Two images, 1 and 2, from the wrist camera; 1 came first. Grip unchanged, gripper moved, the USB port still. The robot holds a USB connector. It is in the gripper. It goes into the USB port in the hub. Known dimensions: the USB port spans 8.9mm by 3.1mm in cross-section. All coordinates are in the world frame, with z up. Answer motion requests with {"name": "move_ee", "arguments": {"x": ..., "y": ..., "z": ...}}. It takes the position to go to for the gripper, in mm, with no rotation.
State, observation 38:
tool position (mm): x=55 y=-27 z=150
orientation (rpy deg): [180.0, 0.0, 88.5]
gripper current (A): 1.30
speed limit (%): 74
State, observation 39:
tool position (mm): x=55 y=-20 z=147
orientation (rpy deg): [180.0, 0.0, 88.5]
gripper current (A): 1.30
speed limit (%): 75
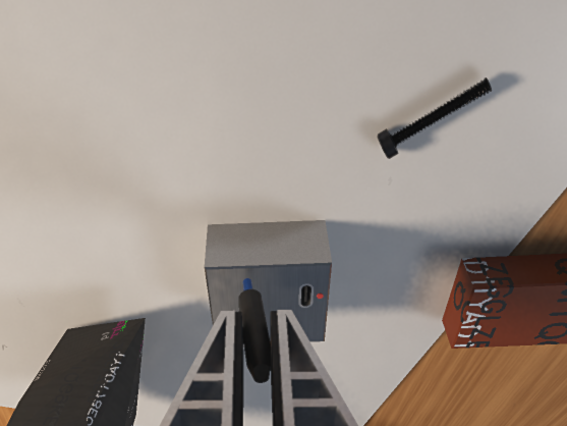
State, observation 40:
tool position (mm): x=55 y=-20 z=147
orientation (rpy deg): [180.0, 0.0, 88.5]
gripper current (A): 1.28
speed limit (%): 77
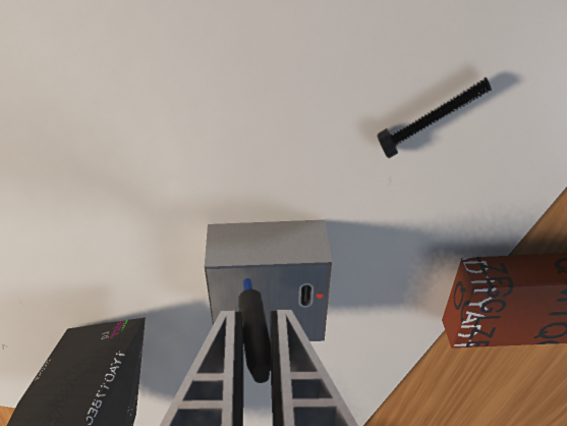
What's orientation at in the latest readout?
[180.0, 0.0, 88.5]
